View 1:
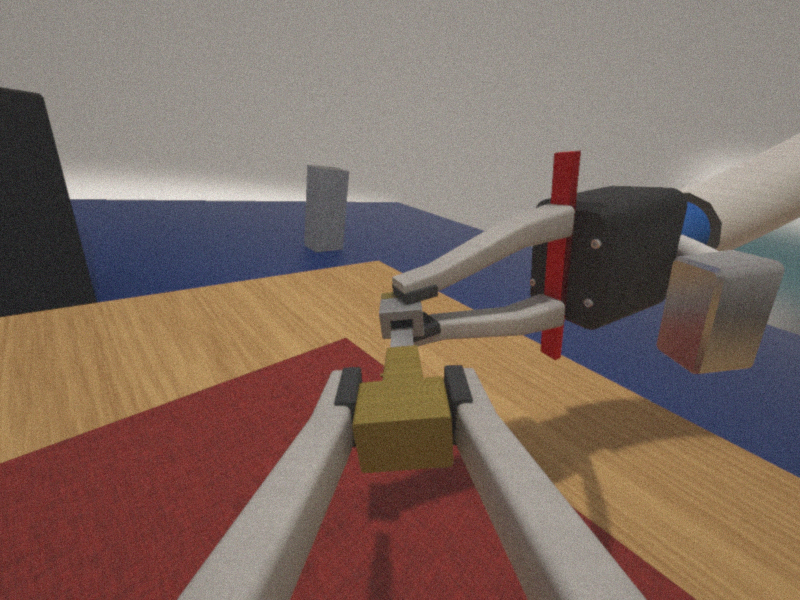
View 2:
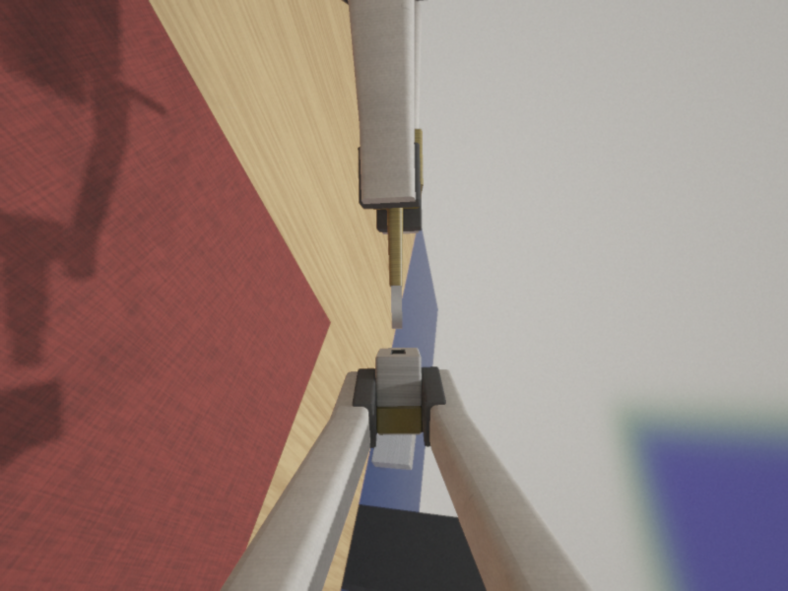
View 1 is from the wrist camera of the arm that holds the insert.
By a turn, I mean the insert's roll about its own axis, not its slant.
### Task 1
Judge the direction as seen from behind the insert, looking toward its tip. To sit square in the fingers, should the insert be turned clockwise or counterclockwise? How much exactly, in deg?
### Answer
clockwise, 4°
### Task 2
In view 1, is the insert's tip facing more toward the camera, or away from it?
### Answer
away
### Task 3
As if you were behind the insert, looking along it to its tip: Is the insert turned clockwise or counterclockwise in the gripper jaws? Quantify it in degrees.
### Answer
counterclockwise, 4°
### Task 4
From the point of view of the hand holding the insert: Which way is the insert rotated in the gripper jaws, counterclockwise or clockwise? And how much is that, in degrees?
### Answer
counterclockwise, 4°
